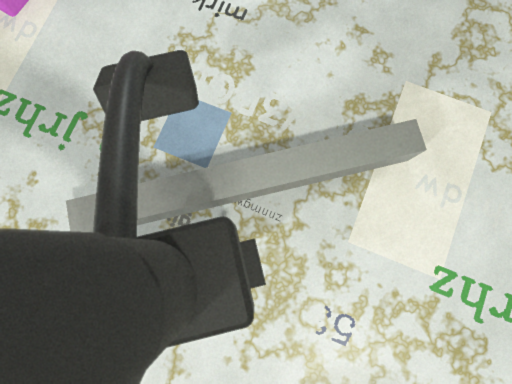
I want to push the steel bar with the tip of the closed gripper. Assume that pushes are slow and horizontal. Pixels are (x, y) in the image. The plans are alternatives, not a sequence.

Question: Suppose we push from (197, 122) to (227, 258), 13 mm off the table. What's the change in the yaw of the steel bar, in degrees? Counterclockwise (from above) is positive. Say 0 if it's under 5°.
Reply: 31

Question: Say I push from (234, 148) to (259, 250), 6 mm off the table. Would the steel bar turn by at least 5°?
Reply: Yes.

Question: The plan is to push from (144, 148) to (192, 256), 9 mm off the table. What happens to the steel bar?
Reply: It slides, and turns counterclockwise by about 25° (seen from above).

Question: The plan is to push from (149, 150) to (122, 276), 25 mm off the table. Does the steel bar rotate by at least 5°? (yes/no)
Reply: yes

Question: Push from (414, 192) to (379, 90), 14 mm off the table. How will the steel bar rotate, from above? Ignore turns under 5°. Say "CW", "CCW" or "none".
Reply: CCW
